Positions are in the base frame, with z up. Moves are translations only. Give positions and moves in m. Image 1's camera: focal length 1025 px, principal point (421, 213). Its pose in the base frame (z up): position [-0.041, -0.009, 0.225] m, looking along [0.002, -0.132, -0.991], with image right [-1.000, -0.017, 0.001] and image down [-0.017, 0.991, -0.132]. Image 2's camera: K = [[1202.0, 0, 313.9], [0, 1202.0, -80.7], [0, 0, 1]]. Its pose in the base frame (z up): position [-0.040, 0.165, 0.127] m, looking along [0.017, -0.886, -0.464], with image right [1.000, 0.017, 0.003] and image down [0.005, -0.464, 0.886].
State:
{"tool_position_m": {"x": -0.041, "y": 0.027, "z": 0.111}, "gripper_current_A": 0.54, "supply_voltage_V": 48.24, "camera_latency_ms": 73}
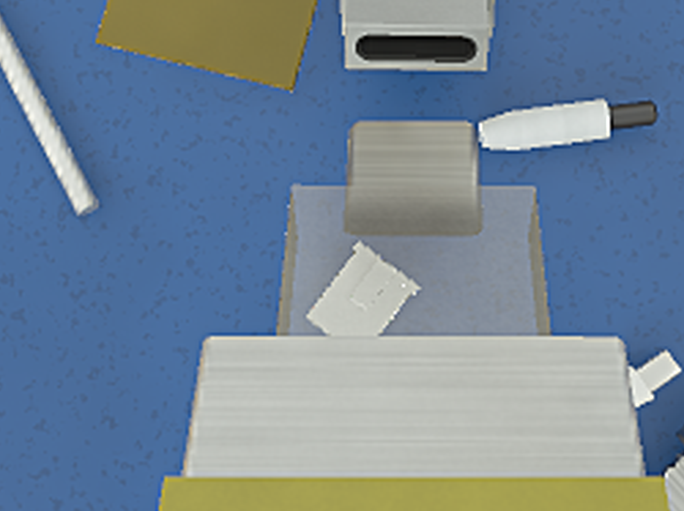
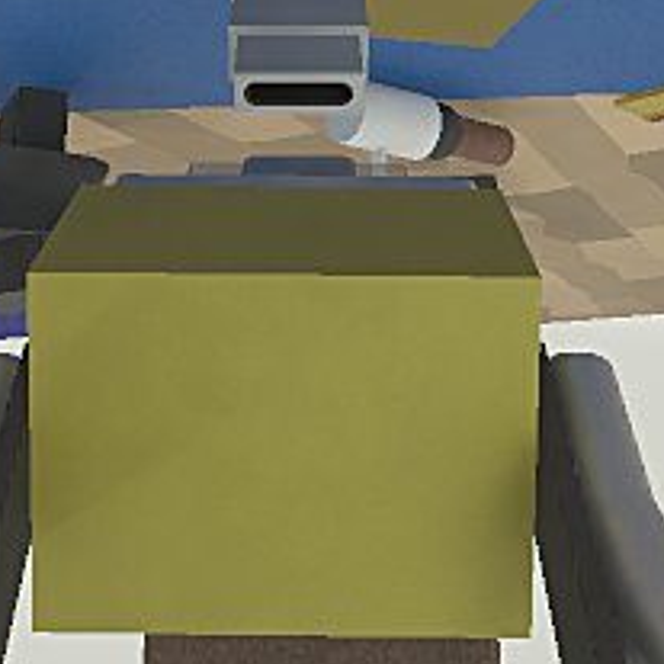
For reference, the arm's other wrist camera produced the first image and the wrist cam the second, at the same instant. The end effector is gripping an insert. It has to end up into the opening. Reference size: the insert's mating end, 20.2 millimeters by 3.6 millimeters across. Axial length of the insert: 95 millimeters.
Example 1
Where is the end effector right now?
{"x": -0.041, "y": 0.027, "z": 0.111}

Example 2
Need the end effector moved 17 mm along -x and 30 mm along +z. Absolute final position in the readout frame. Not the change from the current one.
{"x": -0.058, "y": 0.027, "z": 0.141}
